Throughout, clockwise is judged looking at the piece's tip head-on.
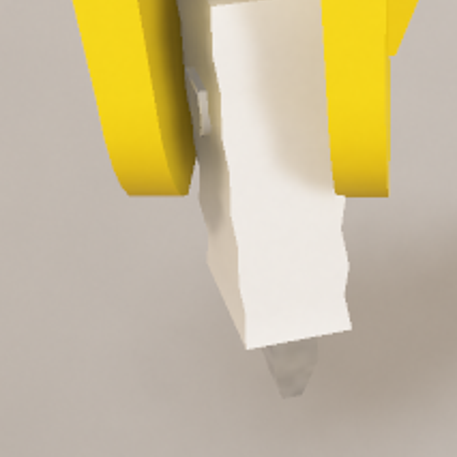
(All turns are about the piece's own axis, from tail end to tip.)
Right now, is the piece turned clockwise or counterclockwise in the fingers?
clockwise
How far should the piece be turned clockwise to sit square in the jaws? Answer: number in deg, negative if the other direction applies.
-19
